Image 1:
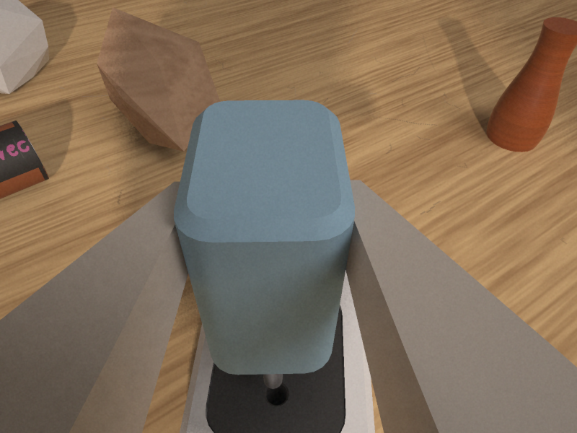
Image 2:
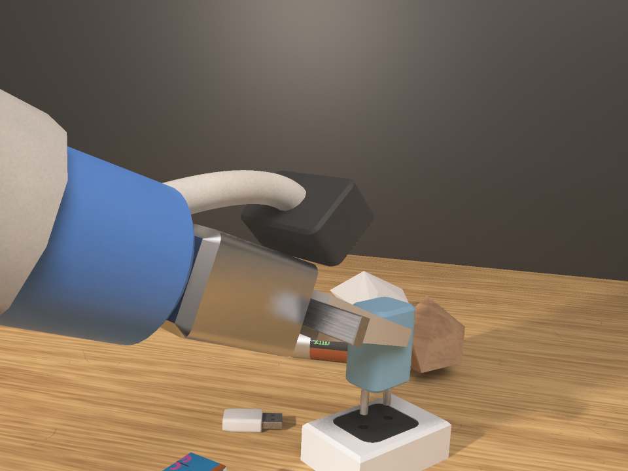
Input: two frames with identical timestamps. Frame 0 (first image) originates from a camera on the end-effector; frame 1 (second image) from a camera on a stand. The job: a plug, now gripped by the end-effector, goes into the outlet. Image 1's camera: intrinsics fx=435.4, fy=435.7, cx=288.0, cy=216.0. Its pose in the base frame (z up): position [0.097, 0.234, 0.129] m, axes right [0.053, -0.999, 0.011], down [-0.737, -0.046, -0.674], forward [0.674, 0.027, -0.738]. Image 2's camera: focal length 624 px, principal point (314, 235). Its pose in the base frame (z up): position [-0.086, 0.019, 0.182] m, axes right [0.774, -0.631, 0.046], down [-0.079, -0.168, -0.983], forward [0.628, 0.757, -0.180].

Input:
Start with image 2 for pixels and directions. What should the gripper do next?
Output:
Roll the plug 4.3 deg clockwise, as seen from its top. Move the plug 1 mm right and 1 mm toward the camera. Then slide it straight in.
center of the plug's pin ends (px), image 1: (273, 342)
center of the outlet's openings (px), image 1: (279, 356)
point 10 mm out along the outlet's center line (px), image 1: (279, 338)
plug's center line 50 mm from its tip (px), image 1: (267, 196)
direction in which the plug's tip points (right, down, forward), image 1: [-0.01, 0.69, 0.73]
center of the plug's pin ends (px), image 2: (375, 409)
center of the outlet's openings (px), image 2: (375, 421)
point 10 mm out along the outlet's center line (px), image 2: (377, 404)
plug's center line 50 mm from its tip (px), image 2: (382, 321)
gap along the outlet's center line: 7 mm
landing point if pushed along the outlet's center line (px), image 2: (374, 420)
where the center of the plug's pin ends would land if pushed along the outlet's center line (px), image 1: (273, 354)
